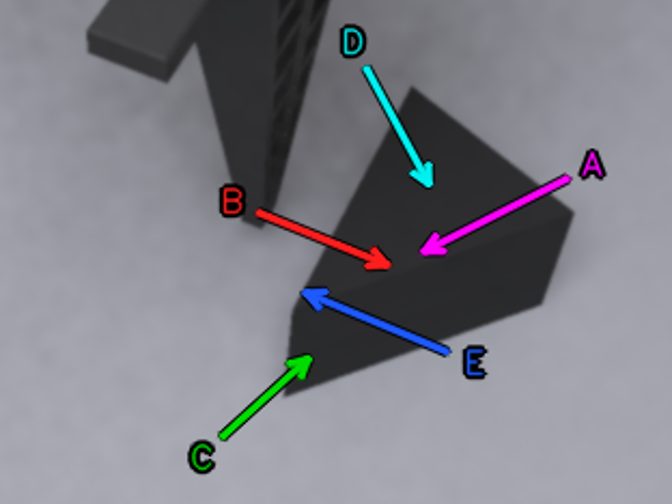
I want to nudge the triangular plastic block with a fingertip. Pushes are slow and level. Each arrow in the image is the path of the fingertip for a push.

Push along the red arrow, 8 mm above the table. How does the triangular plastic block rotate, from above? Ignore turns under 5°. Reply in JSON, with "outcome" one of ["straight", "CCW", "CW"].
{"outcome": "straight"}
